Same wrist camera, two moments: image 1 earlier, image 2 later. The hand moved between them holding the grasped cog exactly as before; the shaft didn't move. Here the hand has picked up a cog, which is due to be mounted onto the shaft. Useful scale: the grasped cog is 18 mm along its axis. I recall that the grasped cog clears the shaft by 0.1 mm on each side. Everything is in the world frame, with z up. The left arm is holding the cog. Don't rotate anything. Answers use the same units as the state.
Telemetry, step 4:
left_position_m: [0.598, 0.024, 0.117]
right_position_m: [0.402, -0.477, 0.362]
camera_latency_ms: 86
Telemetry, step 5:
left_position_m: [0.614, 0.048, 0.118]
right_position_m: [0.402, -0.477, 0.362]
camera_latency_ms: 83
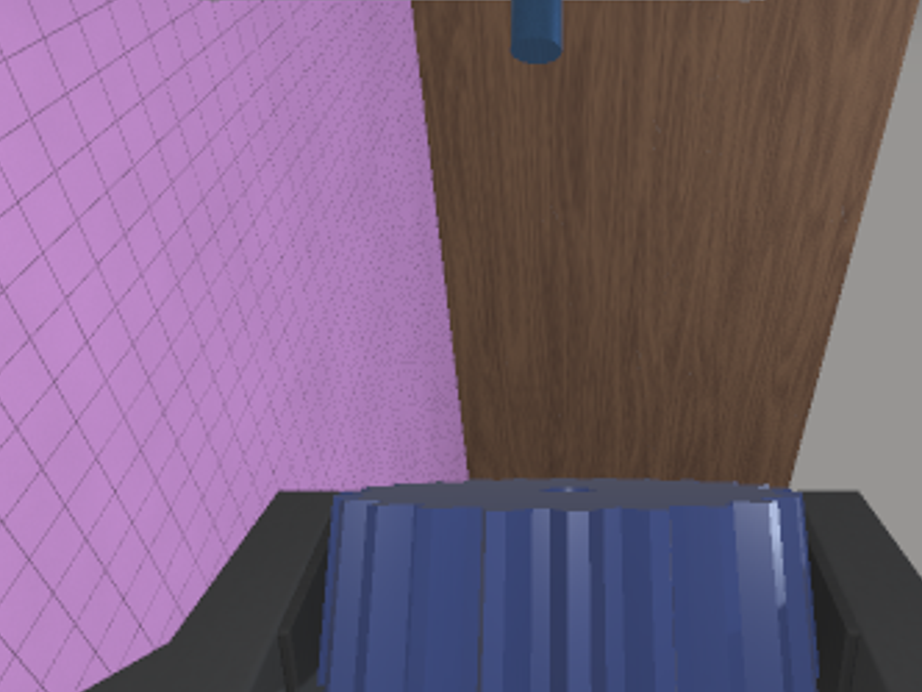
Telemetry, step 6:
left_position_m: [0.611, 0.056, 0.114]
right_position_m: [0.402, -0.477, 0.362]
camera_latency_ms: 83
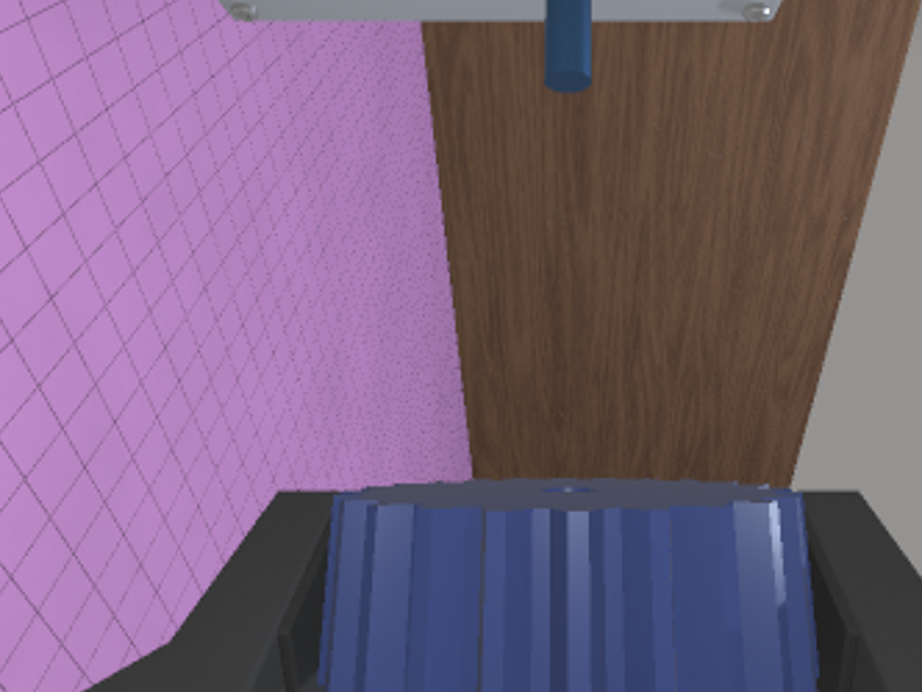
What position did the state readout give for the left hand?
[0.611, 0.056, 0.114]
